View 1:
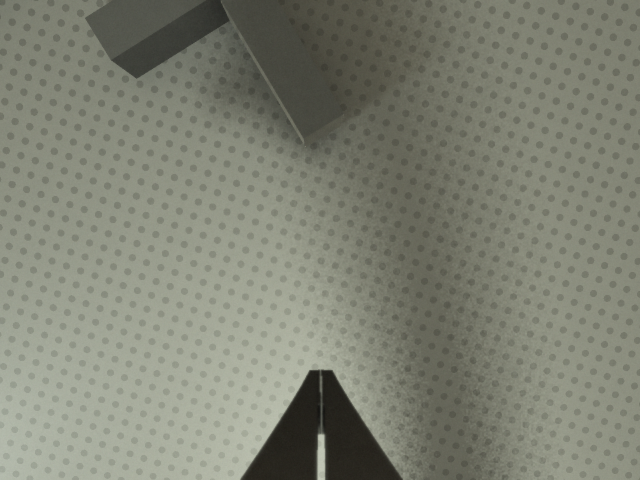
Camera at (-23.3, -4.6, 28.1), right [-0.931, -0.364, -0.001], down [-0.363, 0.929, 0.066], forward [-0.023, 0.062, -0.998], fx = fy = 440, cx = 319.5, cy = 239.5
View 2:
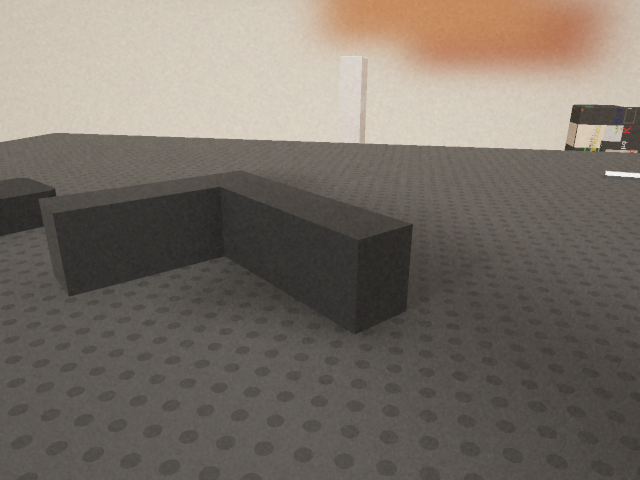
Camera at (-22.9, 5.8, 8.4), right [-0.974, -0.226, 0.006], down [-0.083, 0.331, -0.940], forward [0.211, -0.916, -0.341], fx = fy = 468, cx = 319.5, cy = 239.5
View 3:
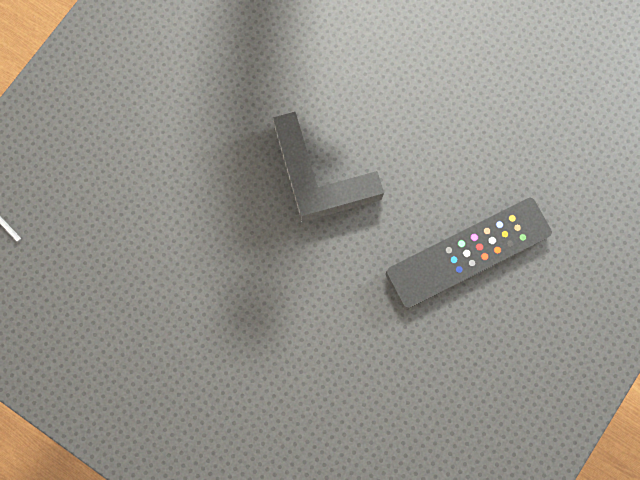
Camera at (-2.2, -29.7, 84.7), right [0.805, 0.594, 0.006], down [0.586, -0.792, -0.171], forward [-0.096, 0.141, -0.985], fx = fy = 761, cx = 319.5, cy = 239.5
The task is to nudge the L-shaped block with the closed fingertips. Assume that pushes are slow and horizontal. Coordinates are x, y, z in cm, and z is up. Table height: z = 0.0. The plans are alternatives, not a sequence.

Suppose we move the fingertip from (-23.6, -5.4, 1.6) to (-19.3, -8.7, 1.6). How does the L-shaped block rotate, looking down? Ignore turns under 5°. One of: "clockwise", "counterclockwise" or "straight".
straight

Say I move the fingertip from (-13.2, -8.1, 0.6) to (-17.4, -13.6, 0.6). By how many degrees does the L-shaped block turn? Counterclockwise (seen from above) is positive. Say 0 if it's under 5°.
24

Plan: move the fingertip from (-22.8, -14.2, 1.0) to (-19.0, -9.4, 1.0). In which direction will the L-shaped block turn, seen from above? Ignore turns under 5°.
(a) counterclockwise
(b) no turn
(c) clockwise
c

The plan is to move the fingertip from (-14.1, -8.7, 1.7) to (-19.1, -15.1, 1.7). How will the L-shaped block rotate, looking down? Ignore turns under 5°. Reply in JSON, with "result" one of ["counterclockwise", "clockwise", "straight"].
{"result": "counterclockwise"}
